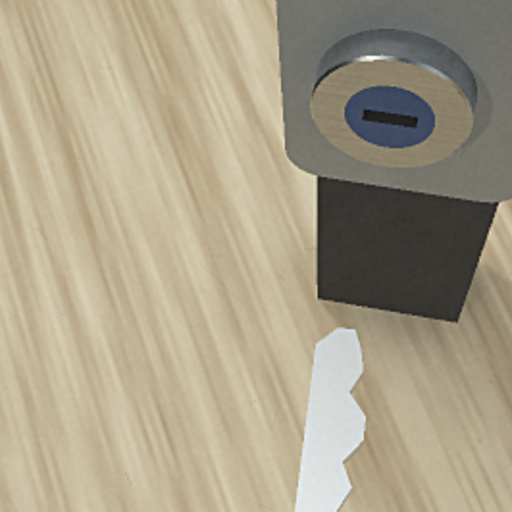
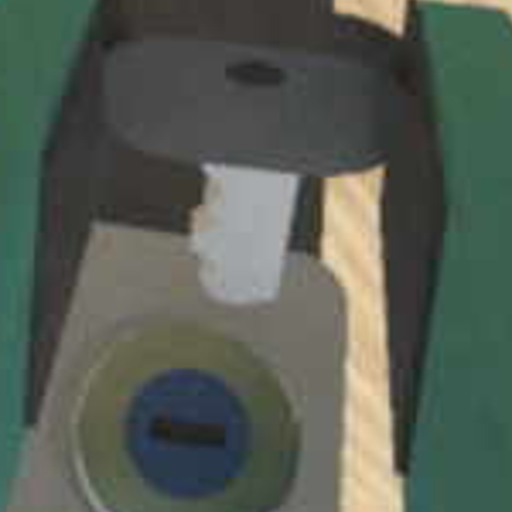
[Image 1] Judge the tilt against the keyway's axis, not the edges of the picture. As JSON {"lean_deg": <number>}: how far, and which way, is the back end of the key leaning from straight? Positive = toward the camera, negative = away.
{"lean_deg": 6.6}
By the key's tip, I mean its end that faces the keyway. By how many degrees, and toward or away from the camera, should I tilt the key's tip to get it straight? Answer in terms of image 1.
6.6 degrees, toward the camera.
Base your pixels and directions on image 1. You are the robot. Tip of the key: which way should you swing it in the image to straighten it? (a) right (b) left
a
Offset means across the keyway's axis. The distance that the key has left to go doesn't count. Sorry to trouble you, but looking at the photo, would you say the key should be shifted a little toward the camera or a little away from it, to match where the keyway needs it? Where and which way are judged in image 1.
toward
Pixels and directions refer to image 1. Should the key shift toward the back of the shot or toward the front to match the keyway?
Toward the front
